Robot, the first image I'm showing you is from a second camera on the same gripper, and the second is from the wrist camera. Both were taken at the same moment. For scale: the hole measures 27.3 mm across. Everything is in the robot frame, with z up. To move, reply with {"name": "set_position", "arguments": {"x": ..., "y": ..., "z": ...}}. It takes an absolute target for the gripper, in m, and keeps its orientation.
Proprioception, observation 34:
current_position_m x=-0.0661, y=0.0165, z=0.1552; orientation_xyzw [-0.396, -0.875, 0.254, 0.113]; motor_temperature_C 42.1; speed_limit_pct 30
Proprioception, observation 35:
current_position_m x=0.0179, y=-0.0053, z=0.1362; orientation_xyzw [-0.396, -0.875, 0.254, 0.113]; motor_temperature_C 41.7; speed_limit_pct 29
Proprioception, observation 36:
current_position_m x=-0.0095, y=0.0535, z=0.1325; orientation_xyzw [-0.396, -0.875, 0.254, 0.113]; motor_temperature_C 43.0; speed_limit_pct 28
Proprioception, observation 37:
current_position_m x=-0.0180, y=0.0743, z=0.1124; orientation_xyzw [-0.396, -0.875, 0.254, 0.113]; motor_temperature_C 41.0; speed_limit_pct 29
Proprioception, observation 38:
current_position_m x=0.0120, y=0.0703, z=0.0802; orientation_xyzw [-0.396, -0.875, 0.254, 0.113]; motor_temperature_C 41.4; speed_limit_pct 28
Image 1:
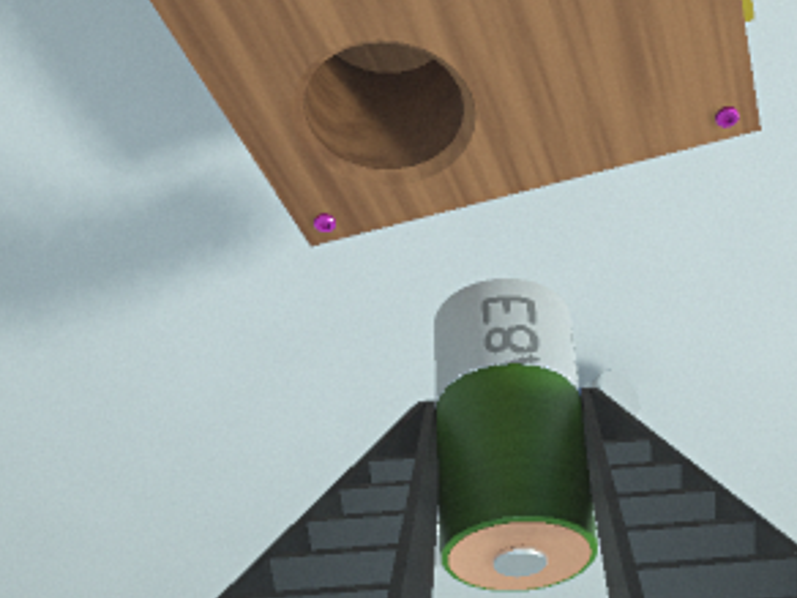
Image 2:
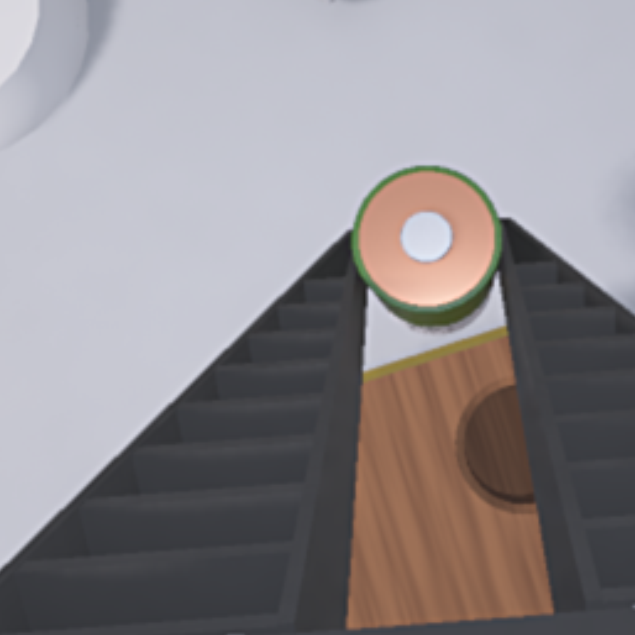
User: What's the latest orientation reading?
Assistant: [-0.396, -0.875, 0.254, 0.113]
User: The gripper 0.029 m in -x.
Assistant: {"name": "set_position", "arguments": {"x": -0.0170, "y": 0.0703, "z": 0.0802}}
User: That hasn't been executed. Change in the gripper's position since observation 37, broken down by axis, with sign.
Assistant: x=0.0300, y=-0.0040, z=-0.0322
